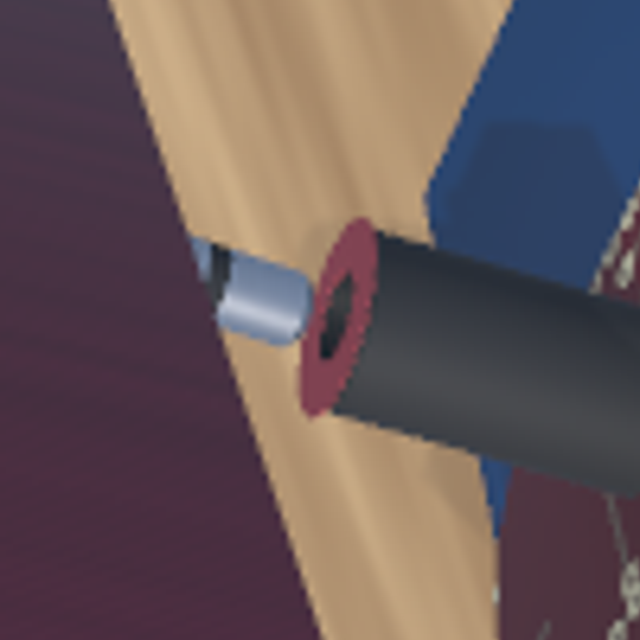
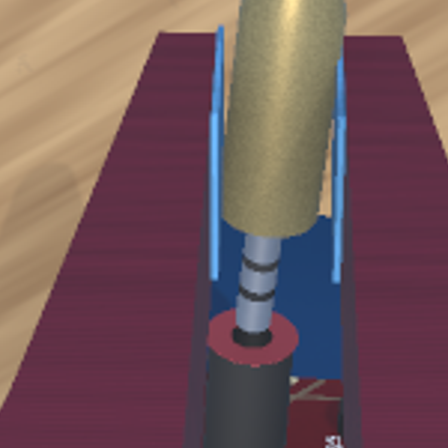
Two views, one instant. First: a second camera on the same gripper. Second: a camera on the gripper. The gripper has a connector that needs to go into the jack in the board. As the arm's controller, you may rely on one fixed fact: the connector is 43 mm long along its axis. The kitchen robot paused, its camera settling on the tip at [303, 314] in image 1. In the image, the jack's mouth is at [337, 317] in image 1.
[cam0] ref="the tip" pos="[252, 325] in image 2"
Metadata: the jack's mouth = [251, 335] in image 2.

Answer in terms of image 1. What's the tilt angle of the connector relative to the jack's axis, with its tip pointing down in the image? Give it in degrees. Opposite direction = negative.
2
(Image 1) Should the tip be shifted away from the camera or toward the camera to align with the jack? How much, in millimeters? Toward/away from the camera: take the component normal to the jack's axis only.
Away, 0.4 mm
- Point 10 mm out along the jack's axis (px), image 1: [125, 256]
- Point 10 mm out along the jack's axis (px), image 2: [257, 253]
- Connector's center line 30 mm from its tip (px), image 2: [286, 64]
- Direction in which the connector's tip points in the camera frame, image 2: [-0.09, 0.88, 0.46]
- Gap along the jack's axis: 1.6 mm
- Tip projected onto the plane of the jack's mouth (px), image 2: [251, 338]
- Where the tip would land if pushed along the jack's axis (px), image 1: [337, 324]
